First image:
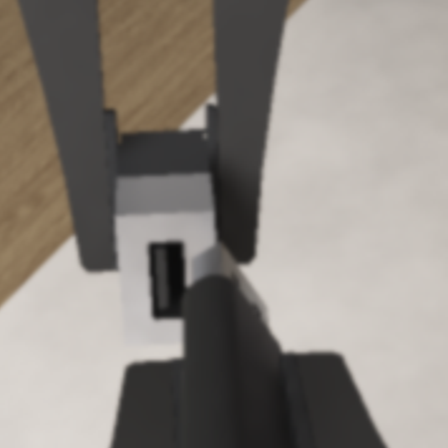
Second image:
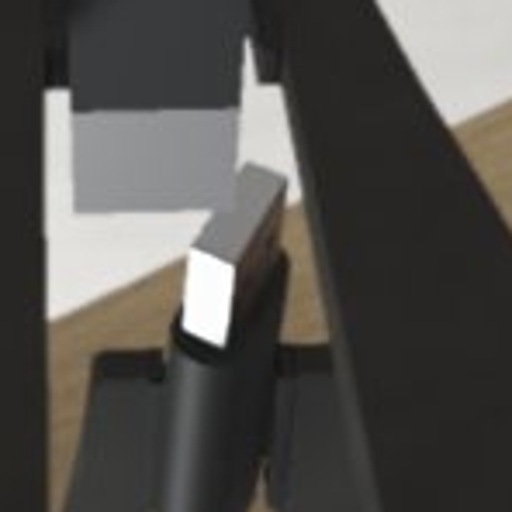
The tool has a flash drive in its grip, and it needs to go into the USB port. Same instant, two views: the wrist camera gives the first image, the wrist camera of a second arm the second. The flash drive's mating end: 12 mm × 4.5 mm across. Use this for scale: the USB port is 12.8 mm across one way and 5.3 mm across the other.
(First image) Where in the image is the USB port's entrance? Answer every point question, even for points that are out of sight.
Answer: (168, 281)

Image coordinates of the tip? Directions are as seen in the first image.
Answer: (230, 282)

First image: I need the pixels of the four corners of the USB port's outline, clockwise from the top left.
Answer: (147, 241), (184, 240), (188, 318), (151, 320)

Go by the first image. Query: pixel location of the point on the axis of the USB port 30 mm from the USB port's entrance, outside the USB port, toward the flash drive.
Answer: (171, 400)

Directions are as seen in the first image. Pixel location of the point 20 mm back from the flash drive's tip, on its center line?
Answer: (235, 358)

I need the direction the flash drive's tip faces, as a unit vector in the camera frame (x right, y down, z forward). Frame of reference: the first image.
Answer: [0.01, -0.45, 0.90]

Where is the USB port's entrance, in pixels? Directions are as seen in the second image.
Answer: (146, 116)

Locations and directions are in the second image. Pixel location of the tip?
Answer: (241, 210)

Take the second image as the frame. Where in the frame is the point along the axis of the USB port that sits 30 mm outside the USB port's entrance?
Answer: (142, 313)

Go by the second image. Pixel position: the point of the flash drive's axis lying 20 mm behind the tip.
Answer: (226, 343)

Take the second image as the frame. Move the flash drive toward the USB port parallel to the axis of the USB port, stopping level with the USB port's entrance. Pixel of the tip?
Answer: (245, 149)

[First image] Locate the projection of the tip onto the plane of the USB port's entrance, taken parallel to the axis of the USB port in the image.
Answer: (226, 253)

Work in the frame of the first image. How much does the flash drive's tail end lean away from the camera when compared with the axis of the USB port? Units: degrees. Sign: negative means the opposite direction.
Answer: -2

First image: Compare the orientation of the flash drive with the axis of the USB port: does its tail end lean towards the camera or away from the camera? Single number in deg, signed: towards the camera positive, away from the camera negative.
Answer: 2

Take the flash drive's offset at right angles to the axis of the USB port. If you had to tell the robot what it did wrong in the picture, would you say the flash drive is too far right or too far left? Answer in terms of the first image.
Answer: I'd say it's too far right.

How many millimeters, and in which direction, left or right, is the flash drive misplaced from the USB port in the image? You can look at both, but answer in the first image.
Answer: 8.6 mm, right

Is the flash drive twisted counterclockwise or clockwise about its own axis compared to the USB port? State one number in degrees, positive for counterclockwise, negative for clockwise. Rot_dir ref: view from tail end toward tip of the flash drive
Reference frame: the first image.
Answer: 31

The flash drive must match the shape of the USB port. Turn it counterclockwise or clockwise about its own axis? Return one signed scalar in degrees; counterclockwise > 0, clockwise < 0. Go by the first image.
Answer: -31

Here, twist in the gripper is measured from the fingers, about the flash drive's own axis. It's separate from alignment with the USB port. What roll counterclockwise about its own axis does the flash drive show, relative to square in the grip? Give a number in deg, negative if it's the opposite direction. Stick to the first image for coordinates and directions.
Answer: 31

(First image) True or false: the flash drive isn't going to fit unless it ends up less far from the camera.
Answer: False

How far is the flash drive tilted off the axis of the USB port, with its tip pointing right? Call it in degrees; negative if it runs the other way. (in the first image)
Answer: 2
